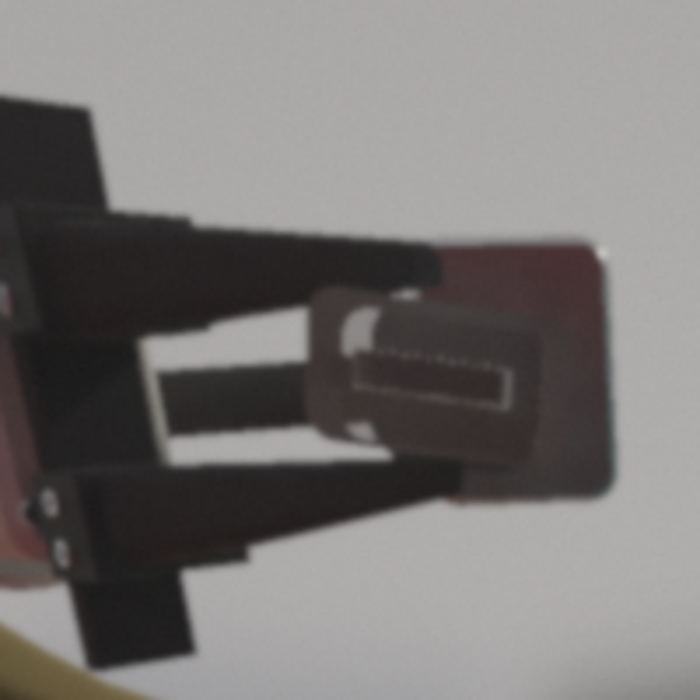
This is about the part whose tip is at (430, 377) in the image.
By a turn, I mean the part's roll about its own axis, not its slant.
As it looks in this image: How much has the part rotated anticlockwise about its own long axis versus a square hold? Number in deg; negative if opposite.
-10.0

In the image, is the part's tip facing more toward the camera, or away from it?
toward

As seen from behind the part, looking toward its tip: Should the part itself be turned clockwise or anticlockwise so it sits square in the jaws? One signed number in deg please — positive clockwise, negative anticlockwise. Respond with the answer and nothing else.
10.0
